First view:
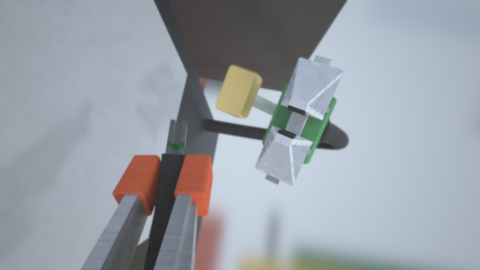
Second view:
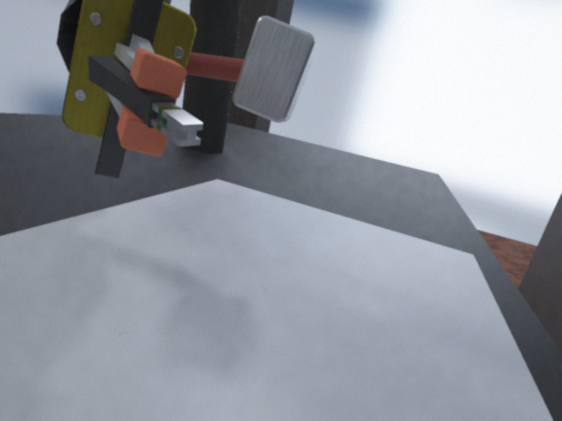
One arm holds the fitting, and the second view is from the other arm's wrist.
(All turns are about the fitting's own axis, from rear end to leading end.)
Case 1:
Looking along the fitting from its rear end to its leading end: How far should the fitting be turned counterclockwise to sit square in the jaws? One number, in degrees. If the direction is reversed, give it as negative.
13
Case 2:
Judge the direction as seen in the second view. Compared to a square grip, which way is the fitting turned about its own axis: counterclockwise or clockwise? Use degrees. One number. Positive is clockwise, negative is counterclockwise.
-13
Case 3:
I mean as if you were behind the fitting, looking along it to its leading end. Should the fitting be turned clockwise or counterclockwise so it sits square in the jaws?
counterclockwise
